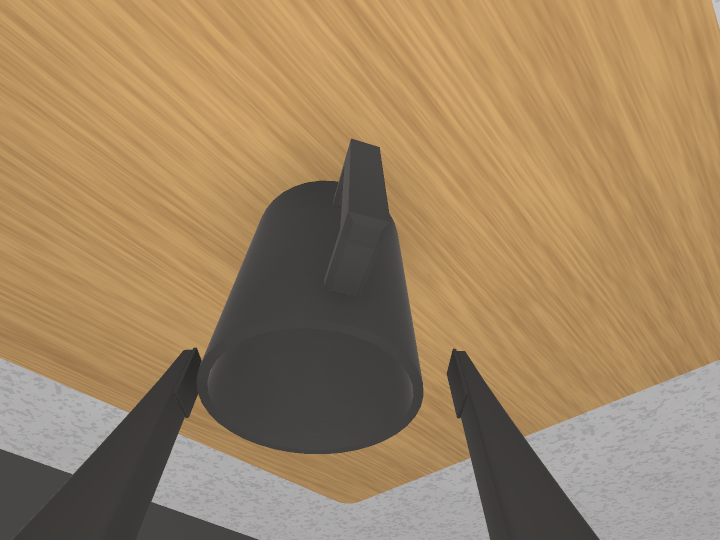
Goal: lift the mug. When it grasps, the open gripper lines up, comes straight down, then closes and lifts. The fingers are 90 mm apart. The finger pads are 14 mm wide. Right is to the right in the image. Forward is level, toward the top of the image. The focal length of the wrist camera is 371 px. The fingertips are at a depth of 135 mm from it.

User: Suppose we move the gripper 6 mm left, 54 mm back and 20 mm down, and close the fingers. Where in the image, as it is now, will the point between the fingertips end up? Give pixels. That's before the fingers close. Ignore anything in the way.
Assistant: (323, 398)

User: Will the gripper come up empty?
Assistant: Yes
